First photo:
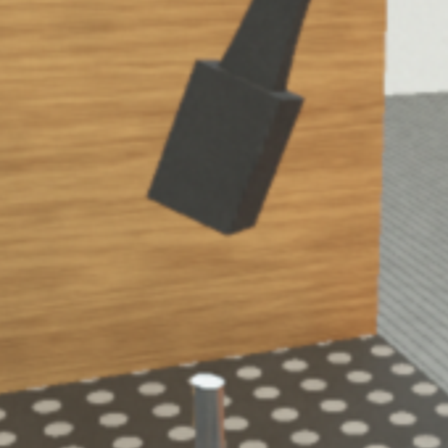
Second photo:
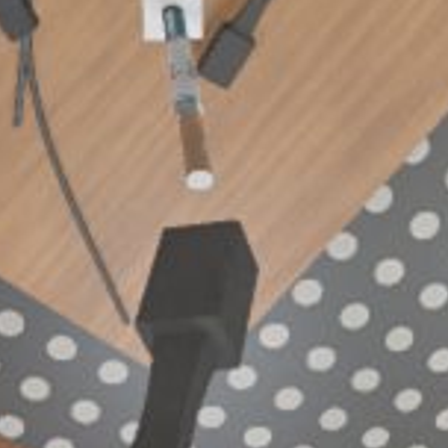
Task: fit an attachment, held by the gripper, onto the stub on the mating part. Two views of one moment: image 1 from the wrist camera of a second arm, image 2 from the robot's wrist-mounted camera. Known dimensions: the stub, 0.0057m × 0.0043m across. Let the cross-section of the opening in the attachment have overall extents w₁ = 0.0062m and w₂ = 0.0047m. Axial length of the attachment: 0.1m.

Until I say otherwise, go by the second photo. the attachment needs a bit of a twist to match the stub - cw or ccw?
cw
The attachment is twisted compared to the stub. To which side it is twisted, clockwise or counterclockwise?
Counterclockwise
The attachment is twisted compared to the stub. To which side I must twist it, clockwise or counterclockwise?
Clockwise
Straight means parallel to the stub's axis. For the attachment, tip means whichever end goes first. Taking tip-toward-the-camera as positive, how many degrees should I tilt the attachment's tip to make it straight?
-14 degrees
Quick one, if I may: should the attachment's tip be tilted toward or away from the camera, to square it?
Away
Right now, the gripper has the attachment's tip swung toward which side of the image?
Right
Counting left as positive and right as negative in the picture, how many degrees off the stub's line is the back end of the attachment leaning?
16°
